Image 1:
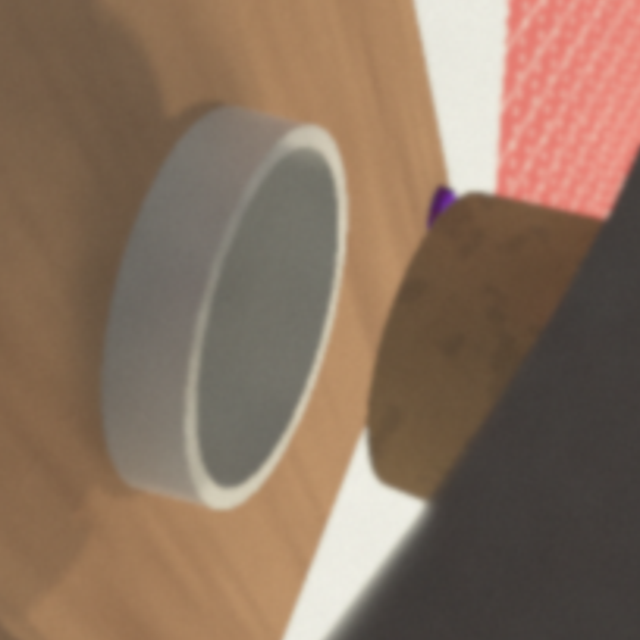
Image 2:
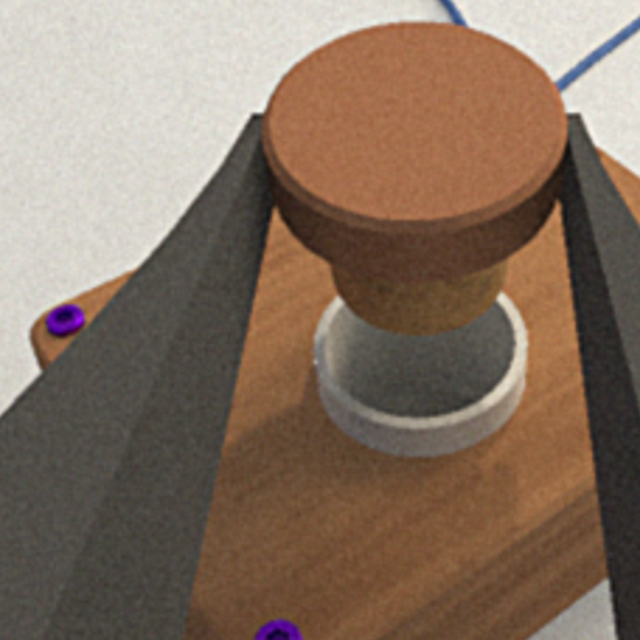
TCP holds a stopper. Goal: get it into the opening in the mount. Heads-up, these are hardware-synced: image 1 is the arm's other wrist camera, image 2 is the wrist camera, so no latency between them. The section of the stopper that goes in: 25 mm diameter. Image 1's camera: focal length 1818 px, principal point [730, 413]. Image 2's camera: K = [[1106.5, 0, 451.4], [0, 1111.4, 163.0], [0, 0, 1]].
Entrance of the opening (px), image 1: [273, 318]
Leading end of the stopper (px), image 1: [437, 340]
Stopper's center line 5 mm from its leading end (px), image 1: [499, 359]
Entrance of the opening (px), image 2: [420, 340]
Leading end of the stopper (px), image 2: [419, 263]
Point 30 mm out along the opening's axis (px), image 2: [414, 171]
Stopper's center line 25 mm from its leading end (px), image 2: [415, 125]
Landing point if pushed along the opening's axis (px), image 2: [421, 322]
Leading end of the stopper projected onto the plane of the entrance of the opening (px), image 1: [289, 302]

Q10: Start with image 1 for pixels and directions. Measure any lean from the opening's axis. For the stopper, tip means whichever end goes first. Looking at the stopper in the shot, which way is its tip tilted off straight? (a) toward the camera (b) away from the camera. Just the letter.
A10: b

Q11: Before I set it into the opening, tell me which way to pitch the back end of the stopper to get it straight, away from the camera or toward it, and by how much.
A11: Away from the camera by 5°

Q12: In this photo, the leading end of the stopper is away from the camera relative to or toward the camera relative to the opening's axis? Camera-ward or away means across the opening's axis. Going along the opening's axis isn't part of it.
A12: Away

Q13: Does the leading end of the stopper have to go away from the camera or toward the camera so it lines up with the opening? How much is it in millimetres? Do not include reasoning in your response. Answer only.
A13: Toward, 3 mm

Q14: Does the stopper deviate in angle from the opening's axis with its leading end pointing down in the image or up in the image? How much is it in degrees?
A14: Up, 3°

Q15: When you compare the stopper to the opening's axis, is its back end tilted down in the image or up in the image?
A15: Down
